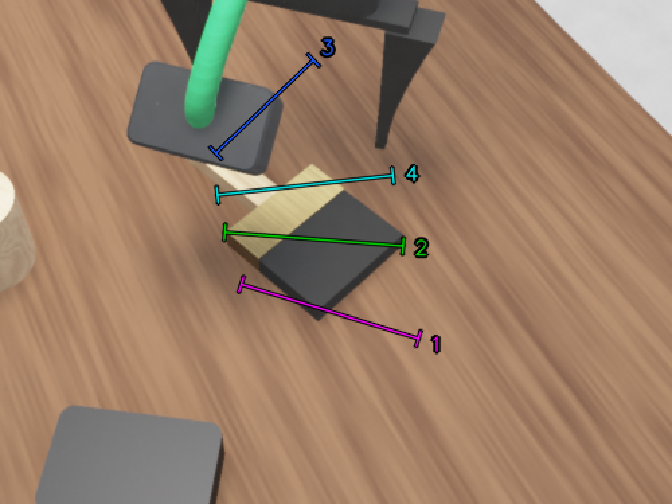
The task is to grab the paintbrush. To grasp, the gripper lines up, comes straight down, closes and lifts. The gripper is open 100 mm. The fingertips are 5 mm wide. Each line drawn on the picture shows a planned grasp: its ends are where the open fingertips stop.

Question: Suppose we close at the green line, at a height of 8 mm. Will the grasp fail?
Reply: No
